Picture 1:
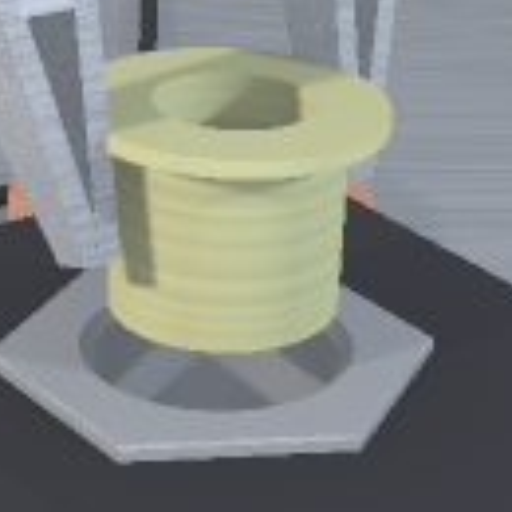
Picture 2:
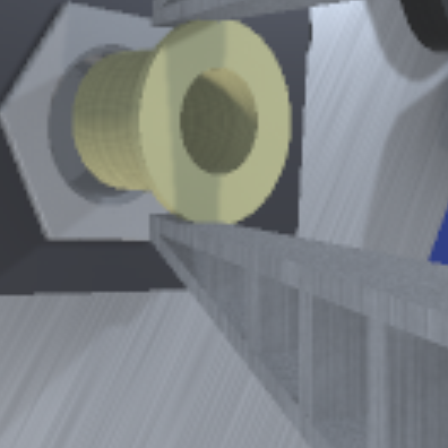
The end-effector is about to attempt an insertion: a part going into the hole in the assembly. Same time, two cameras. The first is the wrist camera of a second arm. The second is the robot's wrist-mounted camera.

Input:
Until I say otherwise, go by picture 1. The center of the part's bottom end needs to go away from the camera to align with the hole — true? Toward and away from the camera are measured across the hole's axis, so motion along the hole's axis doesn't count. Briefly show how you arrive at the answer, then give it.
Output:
Picture 1: leading end at [223, 299], hole at [218, 343]
Picture 2: leading end at [128, 119], hole at [114, 124]
Let g be the gap along the axis, d the offset away from picture 1's camera, and s the offset to the right in picture 1
s ≈ 0.3 mm
In picture 1 it looks 4.9 mm out along the axis: 0.88 g + 0.47 d = 4.9
In picture 2 it looks 2.6 mm out along the axis: 0.62 g - 0.58 d + 0.53 s = 2.6
Solving: g = 5.0 mm, d = 1.1 mm
=> No
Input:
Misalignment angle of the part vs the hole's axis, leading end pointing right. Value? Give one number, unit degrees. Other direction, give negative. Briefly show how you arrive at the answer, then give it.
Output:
Leading end at [223, 299]
20 mm back along its center line: [232, 135]
If it were straight, that would be at [233, 135]
The difference has a component of 0.9 px left
At about 9.32 px/mm, that's 0.9 / 9.32 = 0.1 mm
Its back end leans asin(0.1 / 20) = 0° that way
=> 0
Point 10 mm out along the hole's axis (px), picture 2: [148, 125]
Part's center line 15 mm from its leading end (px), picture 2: [182, 120]
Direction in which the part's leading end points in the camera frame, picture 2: [-0.60, 0.03, 0.80]
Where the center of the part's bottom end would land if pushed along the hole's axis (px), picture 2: [111, 119]
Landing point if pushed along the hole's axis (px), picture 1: [221, 338]
